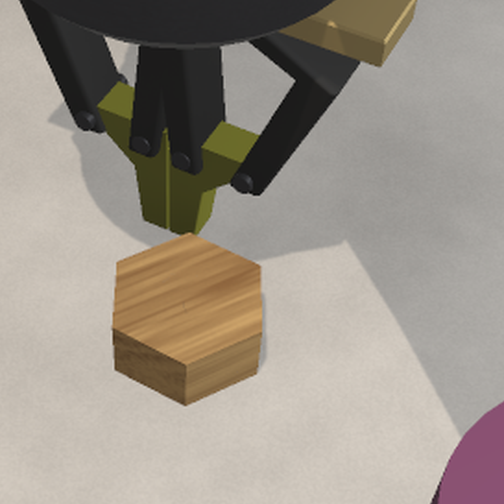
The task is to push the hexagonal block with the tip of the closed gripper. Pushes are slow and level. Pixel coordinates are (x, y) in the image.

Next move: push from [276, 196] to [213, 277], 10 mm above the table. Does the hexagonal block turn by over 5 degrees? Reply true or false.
false
